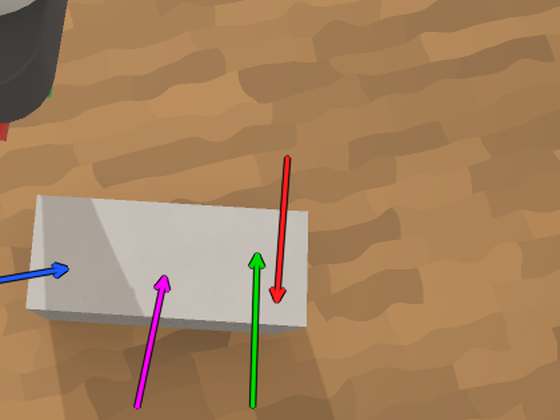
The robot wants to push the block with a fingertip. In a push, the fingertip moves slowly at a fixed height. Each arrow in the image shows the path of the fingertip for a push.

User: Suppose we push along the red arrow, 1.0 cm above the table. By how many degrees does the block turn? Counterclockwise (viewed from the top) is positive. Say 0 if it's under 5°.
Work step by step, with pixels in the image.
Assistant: The push goes from [287, 157] to [276, 300].
In the image, it goes mostly down.
The center of mass is at [166, 270]. Projected to the push's height, it's at [165, 276].
The push's line passes right of the center of mass.
Pushing down, right of the center of mass, turns it clockwise.
Answer: -41
